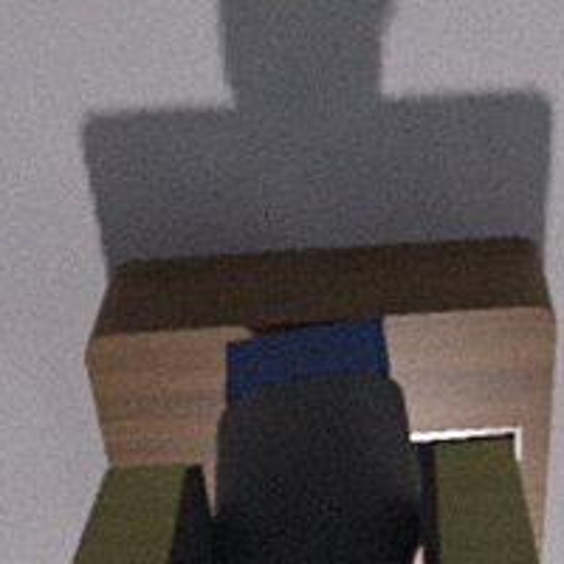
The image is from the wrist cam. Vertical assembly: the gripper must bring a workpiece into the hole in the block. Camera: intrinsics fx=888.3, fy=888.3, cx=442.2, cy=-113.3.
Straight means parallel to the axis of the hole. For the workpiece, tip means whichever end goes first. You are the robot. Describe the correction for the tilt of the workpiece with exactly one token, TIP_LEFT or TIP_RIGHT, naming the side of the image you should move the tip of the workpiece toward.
TIP_RIGHT

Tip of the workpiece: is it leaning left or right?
Left.

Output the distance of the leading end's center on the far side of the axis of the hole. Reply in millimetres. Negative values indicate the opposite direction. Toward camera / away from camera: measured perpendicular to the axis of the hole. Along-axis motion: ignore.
-26.2

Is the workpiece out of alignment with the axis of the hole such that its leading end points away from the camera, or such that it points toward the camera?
Toward

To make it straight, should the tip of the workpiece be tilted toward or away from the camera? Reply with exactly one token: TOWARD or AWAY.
AWAY
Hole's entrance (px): (446, 462)
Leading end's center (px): (308, 355)
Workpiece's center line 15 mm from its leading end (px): (315, 469)
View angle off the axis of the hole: 56 degrees
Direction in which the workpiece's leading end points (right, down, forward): [-0.19, -0.42, 0.89]
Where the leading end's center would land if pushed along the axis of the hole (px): (309, 340)
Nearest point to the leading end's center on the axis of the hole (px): (447, 477)
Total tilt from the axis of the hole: 7 degrees
